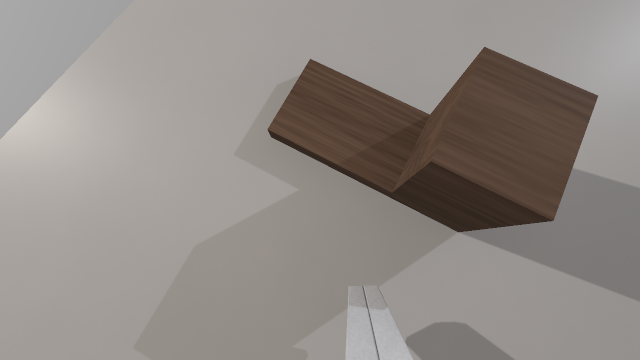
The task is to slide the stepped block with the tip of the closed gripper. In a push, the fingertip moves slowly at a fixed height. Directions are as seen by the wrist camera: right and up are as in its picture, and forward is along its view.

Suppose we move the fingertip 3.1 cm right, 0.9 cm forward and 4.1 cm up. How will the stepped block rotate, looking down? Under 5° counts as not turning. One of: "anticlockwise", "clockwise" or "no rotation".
anticlockwise

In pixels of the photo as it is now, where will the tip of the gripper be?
(437, 191)
